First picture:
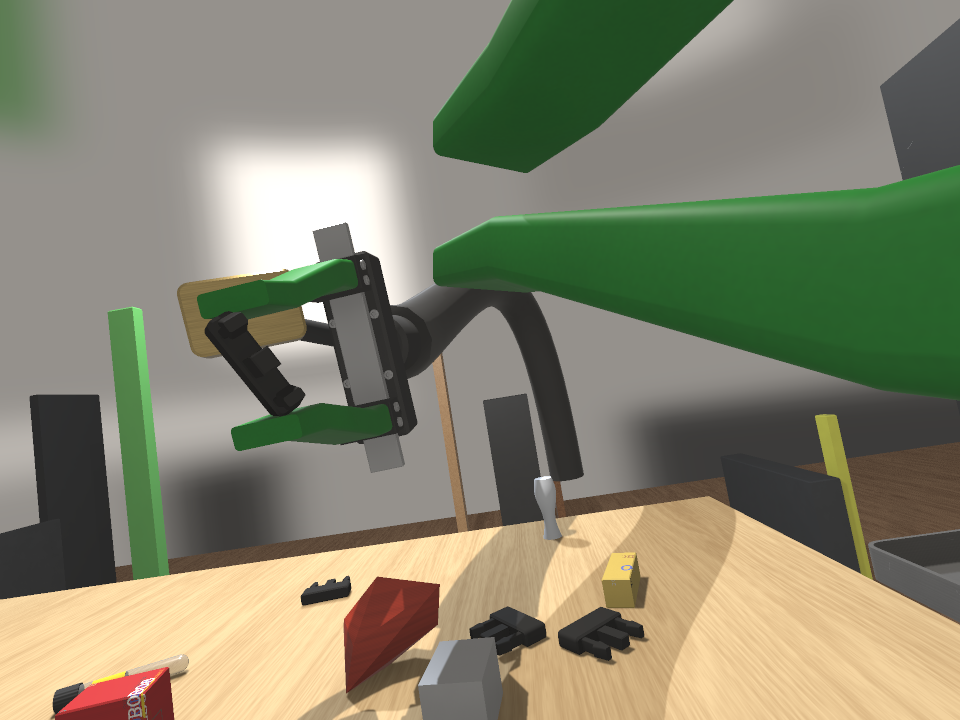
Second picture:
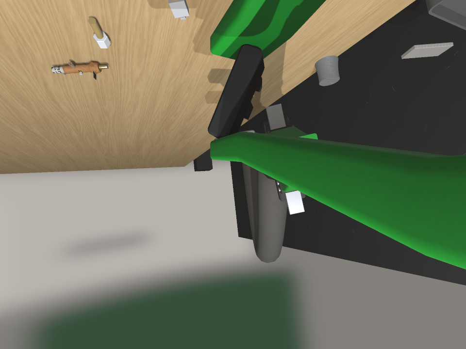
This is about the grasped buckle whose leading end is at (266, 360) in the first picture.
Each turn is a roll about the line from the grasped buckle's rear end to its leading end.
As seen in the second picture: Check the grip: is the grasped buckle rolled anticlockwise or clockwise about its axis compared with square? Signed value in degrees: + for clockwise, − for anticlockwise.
+23.2
